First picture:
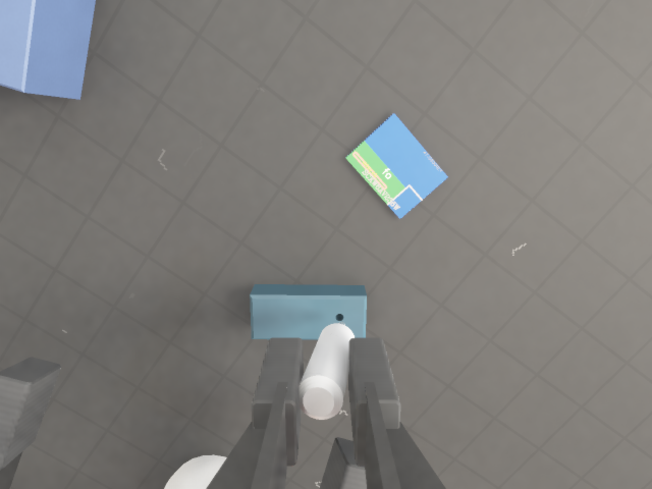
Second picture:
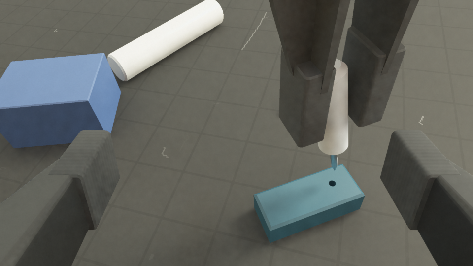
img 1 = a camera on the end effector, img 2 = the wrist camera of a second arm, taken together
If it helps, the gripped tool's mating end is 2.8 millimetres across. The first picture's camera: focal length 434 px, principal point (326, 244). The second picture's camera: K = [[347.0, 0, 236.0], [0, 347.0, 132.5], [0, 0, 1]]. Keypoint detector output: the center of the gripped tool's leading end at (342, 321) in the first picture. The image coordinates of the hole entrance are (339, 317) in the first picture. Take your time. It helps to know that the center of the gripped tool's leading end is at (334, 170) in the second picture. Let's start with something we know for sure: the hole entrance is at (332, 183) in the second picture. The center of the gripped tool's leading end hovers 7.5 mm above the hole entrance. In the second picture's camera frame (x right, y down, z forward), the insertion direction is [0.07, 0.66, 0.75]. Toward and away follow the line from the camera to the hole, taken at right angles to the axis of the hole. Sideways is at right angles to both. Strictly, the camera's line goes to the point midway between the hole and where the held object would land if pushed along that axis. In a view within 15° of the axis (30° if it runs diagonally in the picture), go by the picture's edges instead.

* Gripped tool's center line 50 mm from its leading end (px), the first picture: (322, 387)
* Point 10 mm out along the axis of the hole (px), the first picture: (340, 328)
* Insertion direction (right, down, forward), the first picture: [0.00, -0.25, 0.97]
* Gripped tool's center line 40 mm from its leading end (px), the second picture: (330, 104)
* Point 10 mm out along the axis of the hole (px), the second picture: (335, 170)
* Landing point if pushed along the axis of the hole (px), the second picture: (332, 179)
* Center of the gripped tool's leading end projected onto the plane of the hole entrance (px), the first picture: (342, 313)
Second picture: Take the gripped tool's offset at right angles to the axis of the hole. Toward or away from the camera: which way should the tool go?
Toward the camera
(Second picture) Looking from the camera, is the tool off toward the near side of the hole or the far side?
Far side
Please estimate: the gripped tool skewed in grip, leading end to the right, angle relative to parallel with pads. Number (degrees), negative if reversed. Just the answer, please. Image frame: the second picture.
8
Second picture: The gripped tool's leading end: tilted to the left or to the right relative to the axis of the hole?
Right
